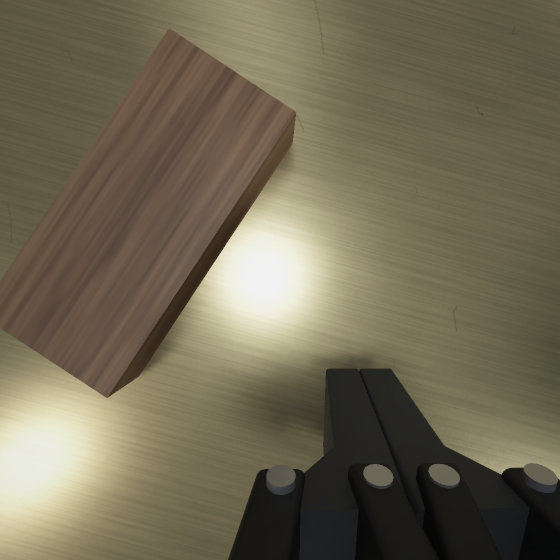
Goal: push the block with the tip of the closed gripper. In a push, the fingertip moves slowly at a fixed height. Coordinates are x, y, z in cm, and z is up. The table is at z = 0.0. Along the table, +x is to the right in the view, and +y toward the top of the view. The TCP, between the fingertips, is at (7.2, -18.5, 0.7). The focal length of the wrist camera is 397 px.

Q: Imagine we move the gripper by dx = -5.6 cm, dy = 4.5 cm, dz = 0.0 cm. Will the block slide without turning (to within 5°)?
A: No

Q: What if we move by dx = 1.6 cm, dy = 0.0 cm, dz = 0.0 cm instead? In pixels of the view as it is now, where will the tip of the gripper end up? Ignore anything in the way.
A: (416, 408)
